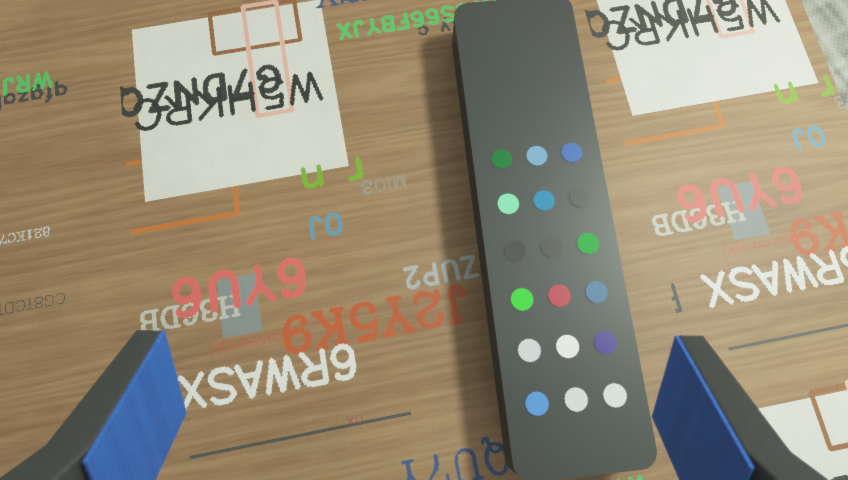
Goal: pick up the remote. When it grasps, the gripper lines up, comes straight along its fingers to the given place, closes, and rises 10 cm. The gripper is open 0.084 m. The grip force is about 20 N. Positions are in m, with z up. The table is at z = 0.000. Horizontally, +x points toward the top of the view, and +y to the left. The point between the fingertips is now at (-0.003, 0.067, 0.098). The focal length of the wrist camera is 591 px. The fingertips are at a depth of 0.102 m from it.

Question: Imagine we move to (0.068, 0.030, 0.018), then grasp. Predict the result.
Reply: It's held firmly, and lifts cleanly.
